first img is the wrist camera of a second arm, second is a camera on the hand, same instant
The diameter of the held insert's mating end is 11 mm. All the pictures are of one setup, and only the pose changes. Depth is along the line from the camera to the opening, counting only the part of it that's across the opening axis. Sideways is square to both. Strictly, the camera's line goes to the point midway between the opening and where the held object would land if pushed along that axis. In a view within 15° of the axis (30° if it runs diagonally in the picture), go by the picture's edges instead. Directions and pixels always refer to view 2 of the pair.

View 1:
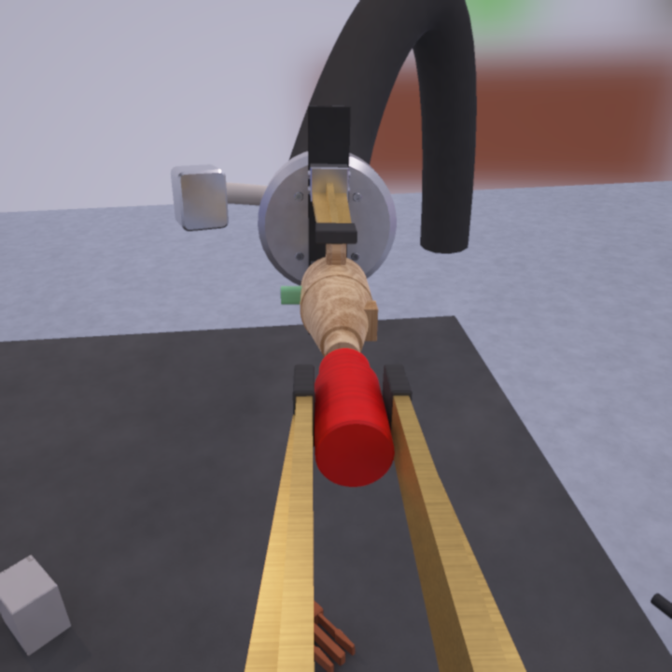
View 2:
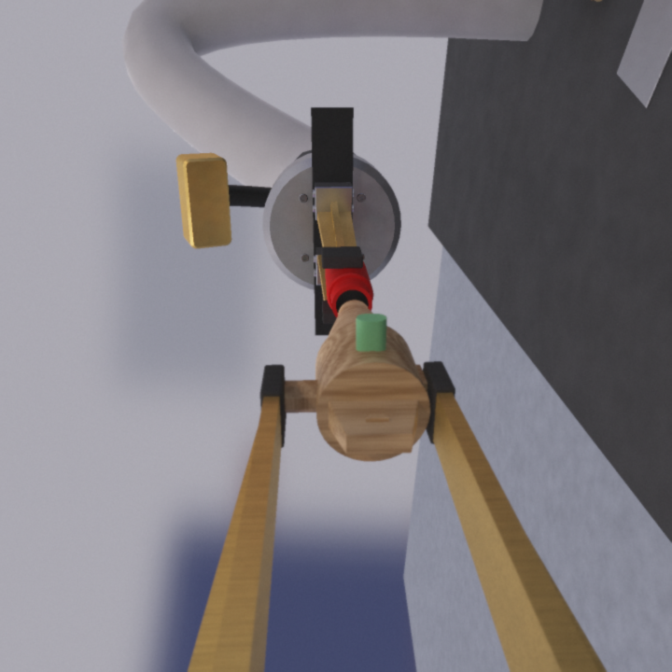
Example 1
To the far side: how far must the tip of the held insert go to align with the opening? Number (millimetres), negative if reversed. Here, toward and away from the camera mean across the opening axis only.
0

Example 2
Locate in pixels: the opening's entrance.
(352, 305)

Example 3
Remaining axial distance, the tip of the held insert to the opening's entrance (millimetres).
9 mm

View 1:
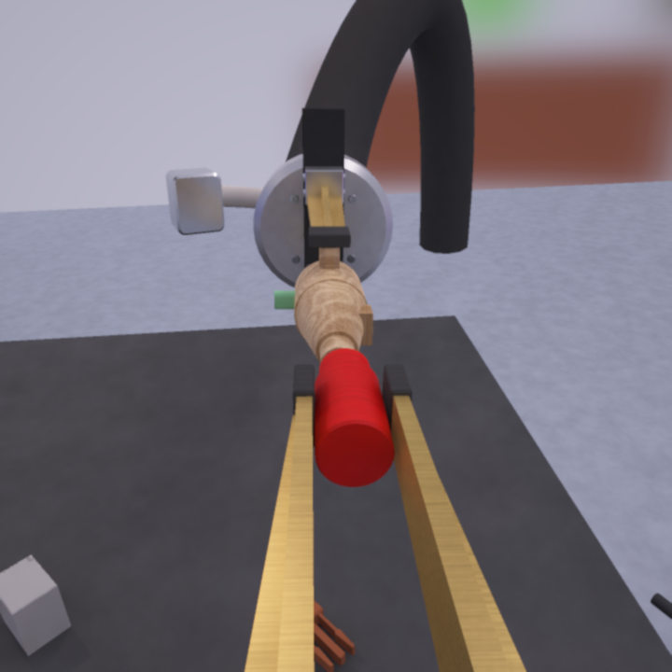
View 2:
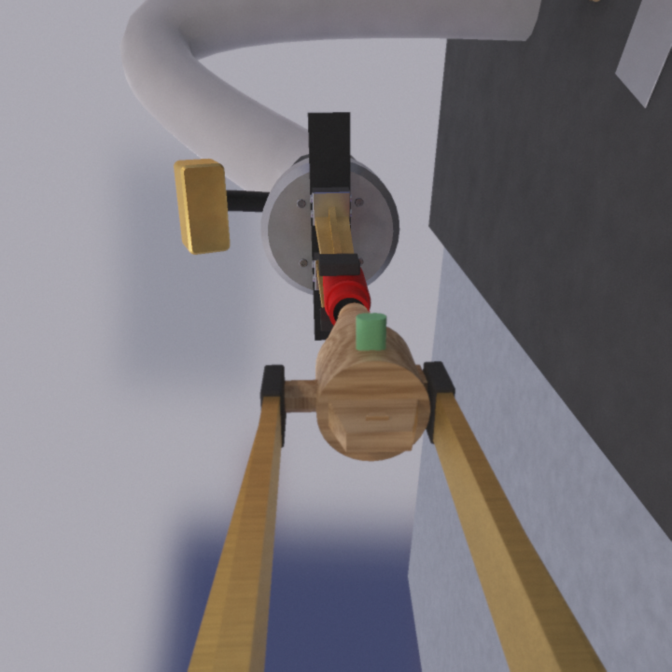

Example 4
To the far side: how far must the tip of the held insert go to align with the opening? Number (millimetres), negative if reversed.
1

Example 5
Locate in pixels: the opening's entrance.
(349, 313)

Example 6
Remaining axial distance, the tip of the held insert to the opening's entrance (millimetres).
8 mm

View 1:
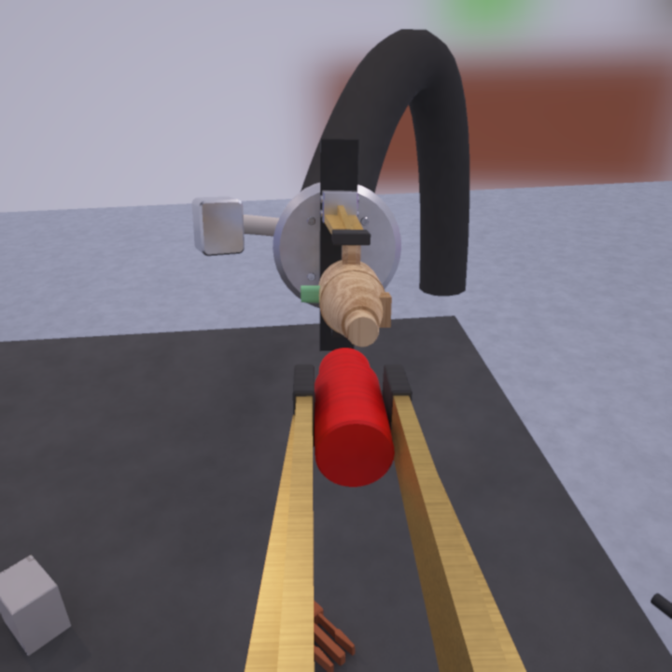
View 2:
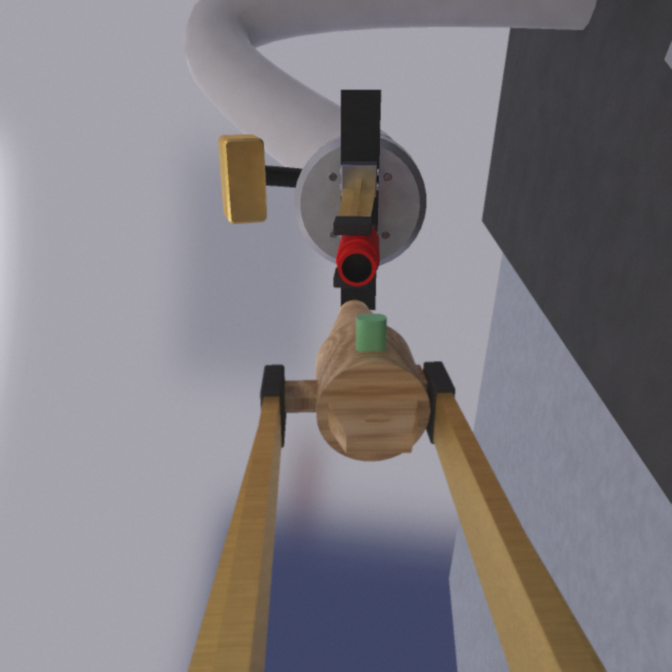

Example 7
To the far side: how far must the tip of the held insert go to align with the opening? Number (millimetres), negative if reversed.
-8

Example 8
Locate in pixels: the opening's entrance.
(356, 268)

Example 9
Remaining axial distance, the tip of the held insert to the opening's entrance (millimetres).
30 mm

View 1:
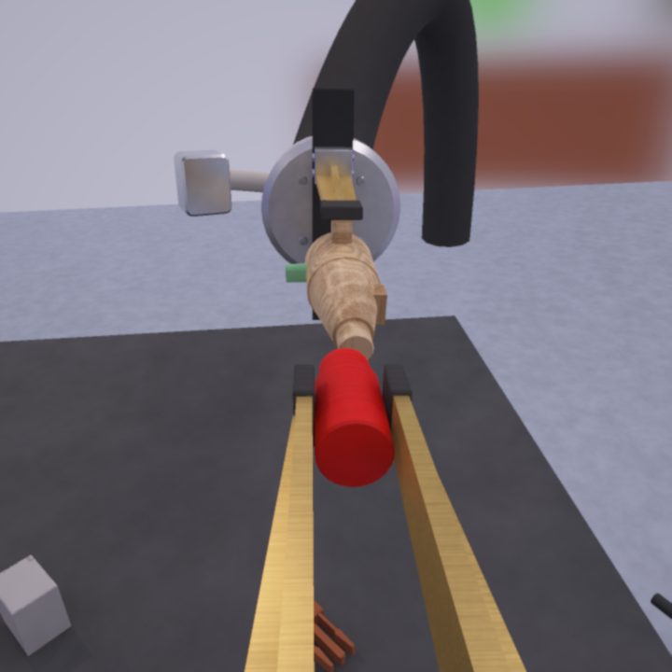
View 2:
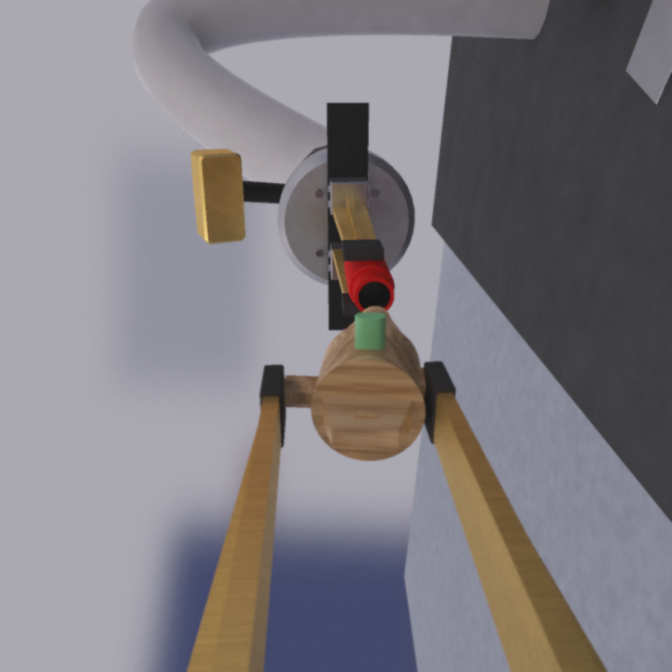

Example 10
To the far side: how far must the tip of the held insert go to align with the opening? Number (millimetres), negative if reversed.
-4

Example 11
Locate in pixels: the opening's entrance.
(374, 296)

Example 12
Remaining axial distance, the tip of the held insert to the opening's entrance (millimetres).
13 mm

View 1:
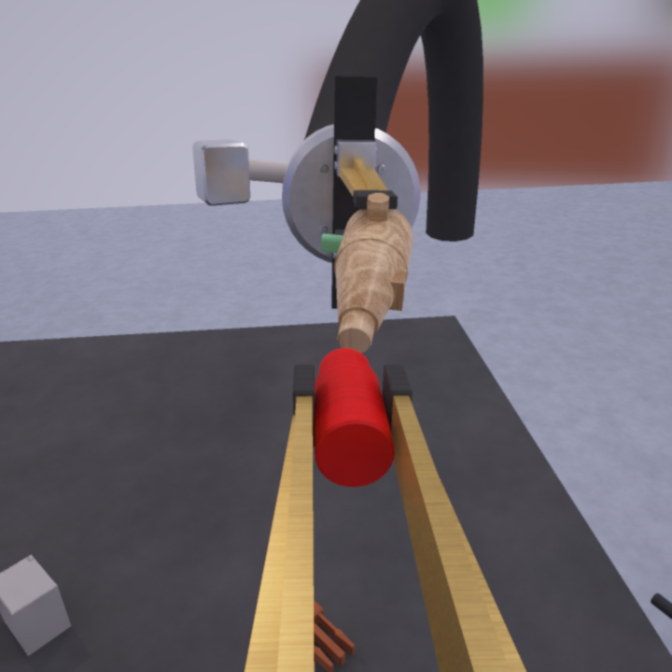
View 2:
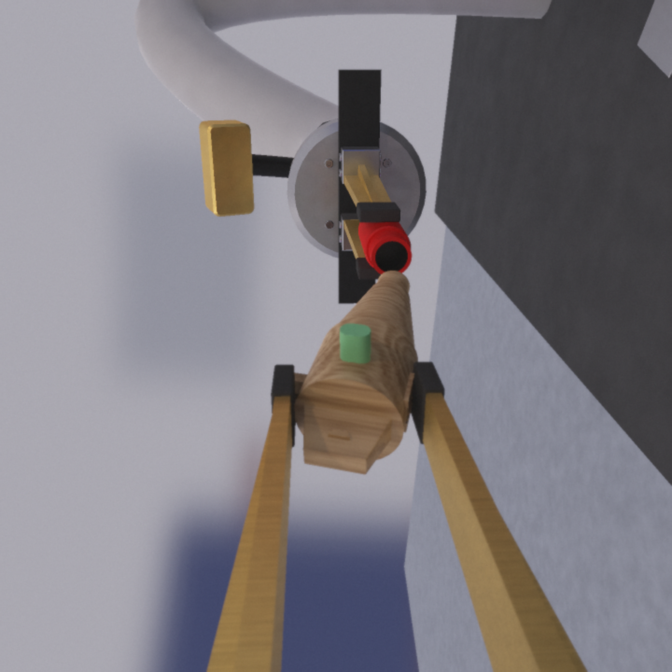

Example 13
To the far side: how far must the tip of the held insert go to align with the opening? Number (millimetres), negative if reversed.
-3

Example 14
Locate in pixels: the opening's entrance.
(391, 257)

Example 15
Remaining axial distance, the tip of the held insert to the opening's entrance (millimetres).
19 mm

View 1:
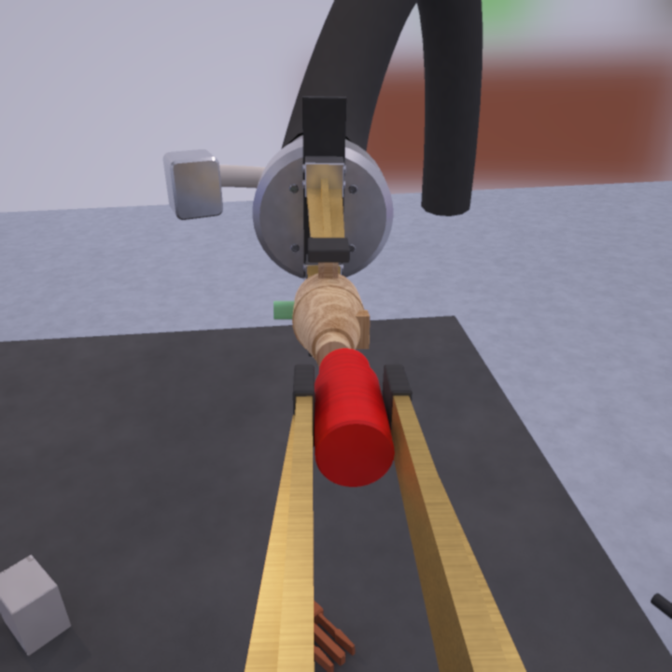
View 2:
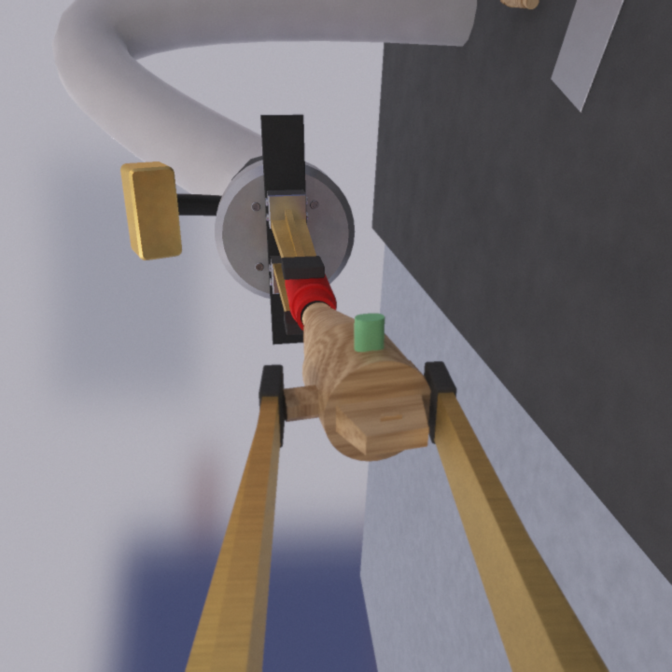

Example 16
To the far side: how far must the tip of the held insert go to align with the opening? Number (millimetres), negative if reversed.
3

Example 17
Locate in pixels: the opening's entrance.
(316, 316)

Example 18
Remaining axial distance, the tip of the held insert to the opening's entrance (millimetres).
8 mm
